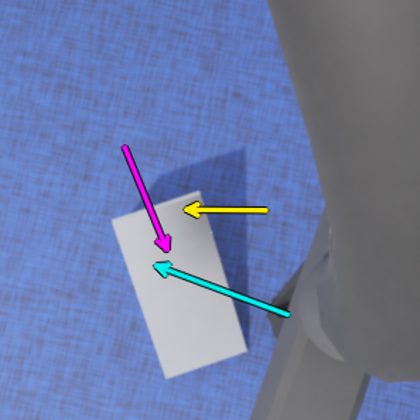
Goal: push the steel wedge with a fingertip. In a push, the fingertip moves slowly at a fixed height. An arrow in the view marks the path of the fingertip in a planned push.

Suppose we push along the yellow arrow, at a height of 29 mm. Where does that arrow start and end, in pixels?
From (266, 210) to (186, 209)

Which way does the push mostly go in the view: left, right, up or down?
left

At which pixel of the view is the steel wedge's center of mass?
(174, 266)

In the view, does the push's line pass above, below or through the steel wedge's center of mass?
Above it

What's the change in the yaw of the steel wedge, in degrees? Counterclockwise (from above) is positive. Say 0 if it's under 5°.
22
